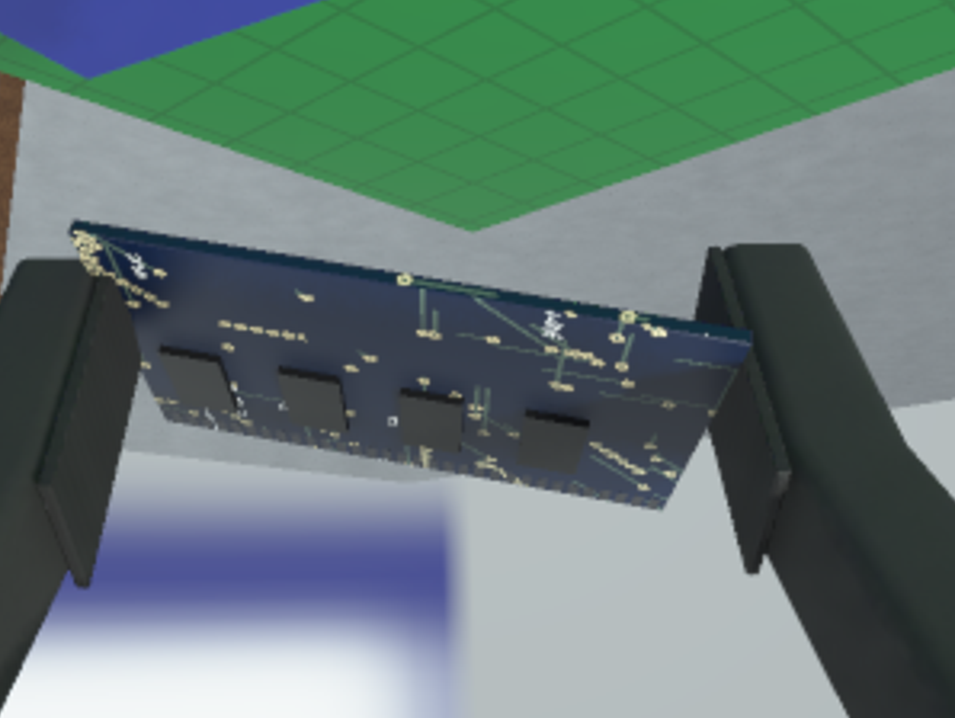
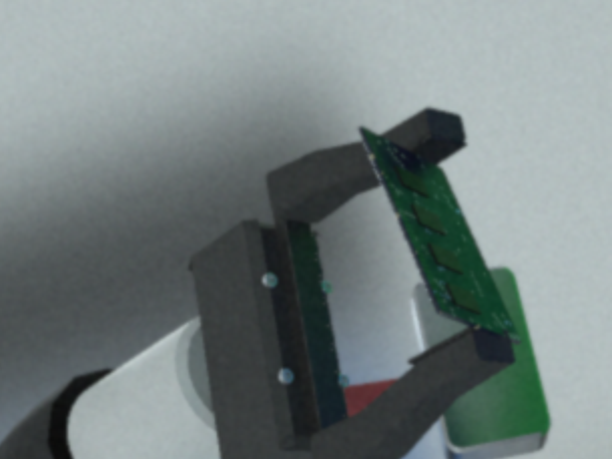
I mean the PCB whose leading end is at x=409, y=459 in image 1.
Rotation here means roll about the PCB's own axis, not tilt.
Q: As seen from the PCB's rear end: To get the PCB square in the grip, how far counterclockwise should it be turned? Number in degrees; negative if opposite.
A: 12
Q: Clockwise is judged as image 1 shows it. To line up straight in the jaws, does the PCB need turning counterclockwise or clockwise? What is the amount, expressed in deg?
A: 12° counterclockwise
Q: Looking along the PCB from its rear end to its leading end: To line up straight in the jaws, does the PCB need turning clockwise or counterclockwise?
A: counterclockwise
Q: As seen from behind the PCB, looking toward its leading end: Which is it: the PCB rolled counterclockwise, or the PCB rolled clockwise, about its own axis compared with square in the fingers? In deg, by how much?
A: 12° clockwise
